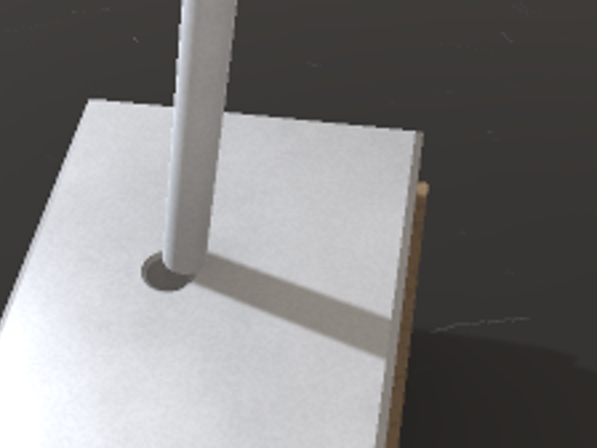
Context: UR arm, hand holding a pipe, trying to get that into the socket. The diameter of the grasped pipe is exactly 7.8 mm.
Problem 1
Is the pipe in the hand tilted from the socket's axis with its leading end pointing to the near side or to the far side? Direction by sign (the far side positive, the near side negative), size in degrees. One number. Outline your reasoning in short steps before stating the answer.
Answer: If it were straight, the pipe would be seen about 41° from end-on
It's seen about 45° from end-on
Its tail end leans 45 - 41 = 4° to the far side, so its leading end points to the near side
So: -4
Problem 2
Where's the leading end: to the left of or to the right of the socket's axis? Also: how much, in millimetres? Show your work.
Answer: Leading end at x=184, y=258, socket at x=168, y=271
Gap along the axis ≈ 0.6 mm
Pushed straight in, it lands at x=184, y=260
Its miss has a component of 16.1 px right
Scale that way ≈ 5.61 px/mm
Offset = 16.1 / 5.61 = 2.9 mm
So: 2.9 mm right
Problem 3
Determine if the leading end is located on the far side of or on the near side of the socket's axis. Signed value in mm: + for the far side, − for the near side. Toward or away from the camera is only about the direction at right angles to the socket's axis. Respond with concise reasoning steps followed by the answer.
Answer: Leading end at x=184, y=258, socket at x=168, y=271
Gap along the axis ≈ 0.6 mm
Pushed straight in, it lands at x=184, y=260
Its miss has a component of 9.3 px to the far side
Scale that way ≈ 4.21 px/mm
Offset = 9.3 / 4.21 = 2.2 mm
So: 2.2
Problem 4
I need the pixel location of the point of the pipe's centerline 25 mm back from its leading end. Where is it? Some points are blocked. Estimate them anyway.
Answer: x=194, y=150
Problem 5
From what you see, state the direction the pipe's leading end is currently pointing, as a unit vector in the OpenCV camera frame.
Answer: [0.02, 0.67, 0.74]
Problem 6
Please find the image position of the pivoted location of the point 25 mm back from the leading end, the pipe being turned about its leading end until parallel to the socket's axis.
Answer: x=180, y=156
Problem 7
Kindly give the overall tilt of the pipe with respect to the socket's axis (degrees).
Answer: 6
